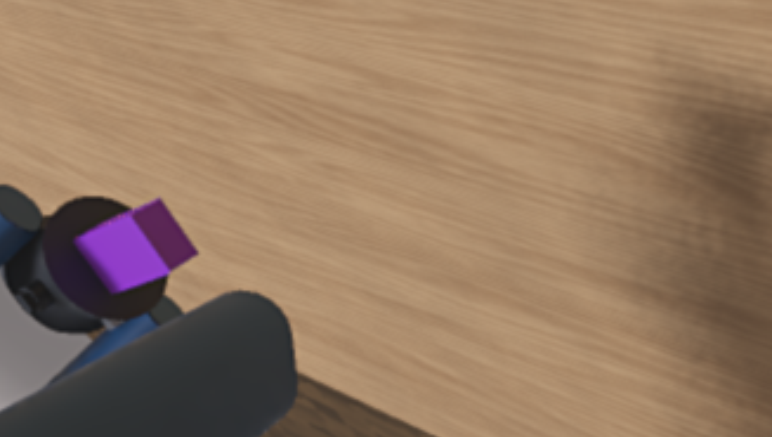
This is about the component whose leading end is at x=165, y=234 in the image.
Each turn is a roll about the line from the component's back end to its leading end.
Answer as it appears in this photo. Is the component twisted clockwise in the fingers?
yes
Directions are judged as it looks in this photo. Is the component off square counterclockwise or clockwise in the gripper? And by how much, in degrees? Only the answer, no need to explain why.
20.4 deg clockwise
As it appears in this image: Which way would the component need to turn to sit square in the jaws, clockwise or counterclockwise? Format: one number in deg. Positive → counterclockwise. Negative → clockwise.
20.4
